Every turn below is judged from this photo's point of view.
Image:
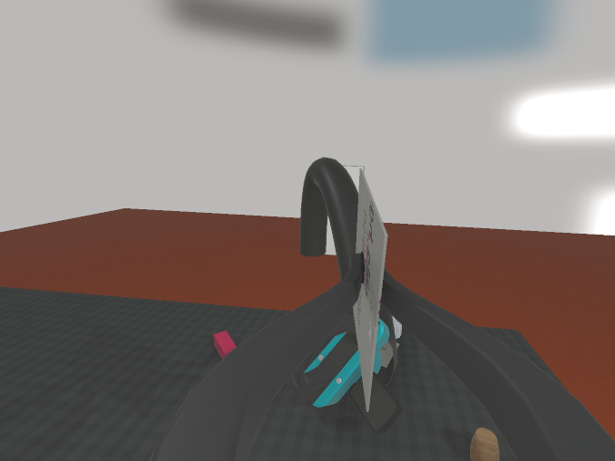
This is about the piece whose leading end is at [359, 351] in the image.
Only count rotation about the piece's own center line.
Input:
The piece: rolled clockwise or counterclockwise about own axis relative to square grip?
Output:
counterclockwise
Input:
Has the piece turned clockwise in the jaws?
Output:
no
